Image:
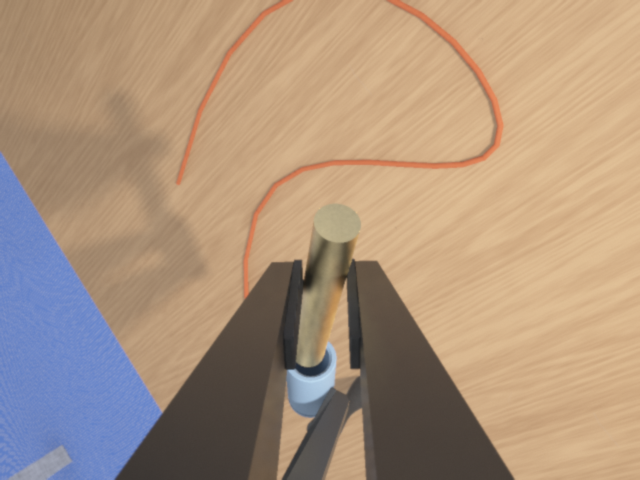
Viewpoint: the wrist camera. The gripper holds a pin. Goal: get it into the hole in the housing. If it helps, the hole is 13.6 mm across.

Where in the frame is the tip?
(308, 351)
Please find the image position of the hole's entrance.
(310, 357)
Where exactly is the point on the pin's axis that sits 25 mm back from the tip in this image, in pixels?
(315, 319)
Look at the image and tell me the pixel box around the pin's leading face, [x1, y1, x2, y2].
[291, 336, 324, 366]
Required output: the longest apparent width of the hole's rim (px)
38
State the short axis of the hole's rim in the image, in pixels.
35
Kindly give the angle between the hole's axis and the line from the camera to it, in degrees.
25
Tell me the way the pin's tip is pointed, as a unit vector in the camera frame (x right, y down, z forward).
[-0.11, 0.56, 0.82]
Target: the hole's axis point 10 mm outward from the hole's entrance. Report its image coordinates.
(310, 344)
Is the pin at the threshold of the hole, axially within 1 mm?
no
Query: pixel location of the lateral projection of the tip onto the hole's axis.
(310, 347)
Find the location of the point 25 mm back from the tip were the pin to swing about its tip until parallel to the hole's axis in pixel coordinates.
(307, 316)
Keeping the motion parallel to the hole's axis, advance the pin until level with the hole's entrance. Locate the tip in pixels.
(308, 361)
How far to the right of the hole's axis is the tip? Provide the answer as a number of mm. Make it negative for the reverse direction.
-0.9
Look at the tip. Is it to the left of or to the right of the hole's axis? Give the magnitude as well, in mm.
0.9 mm left
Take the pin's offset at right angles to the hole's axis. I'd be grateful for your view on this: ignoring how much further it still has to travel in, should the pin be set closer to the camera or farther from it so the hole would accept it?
farther
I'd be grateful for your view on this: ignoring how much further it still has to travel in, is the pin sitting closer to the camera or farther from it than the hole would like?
closer
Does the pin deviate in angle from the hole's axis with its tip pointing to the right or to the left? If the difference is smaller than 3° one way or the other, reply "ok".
left
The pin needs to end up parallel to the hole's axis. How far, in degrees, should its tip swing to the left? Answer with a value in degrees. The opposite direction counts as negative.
-5
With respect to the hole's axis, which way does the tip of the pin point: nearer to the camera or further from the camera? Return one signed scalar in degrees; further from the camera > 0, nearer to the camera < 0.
2
